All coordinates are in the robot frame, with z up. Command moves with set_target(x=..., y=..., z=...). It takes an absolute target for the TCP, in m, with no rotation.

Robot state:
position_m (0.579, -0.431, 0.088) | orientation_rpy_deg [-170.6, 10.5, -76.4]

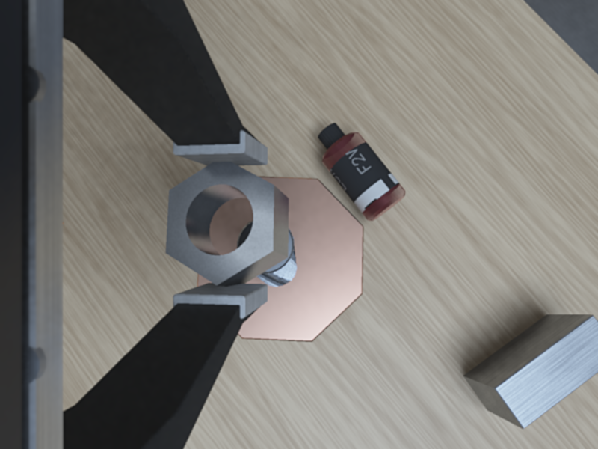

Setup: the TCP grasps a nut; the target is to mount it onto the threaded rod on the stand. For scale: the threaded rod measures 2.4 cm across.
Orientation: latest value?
[-170.6, 10.5, -76.4]

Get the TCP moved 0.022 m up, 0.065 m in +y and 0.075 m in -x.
set_target(x=0.504, y=-0.366, z=0.110)
